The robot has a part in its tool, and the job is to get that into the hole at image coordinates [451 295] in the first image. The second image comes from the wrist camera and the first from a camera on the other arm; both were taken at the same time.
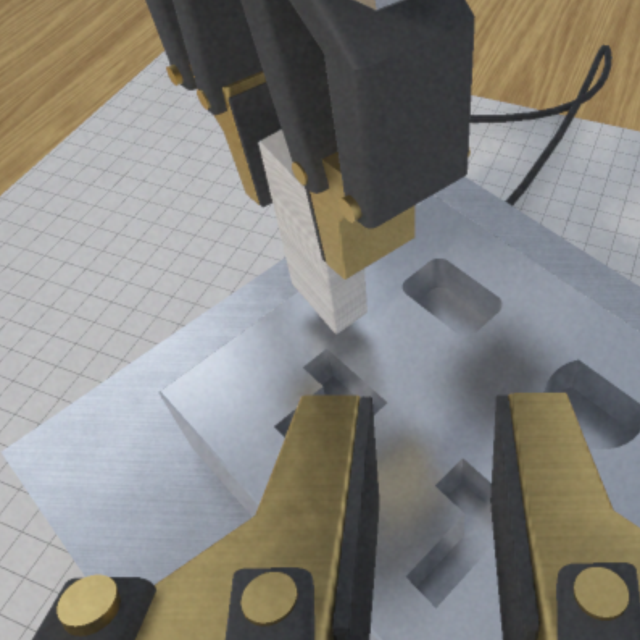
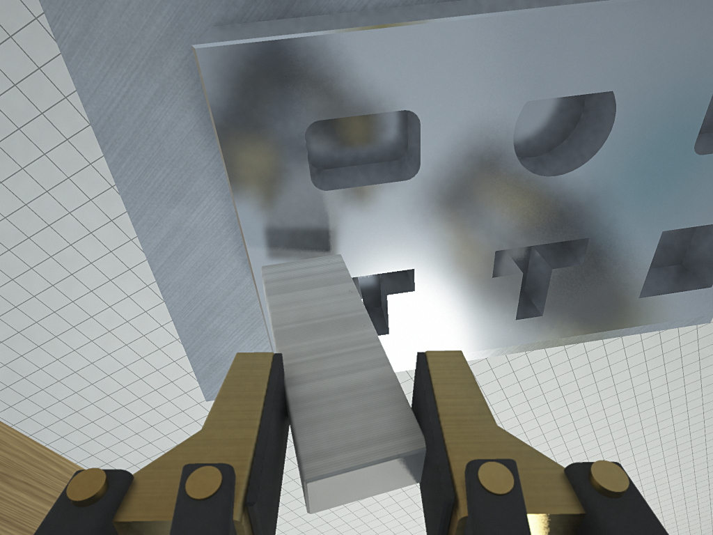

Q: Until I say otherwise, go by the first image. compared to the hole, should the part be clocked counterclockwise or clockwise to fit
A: counterclockwise
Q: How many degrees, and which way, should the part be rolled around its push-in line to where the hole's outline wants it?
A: 5° counterclockwise.
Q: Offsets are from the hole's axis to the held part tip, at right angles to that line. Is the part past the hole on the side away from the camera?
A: No
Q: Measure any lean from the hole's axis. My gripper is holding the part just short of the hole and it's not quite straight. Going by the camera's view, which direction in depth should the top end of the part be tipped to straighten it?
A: Away from the camera
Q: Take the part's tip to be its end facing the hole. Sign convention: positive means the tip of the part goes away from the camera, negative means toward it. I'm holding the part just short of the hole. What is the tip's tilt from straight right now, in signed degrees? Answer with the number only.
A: 9
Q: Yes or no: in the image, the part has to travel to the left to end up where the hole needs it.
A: No
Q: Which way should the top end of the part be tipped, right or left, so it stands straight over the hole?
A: It should be tipped left.
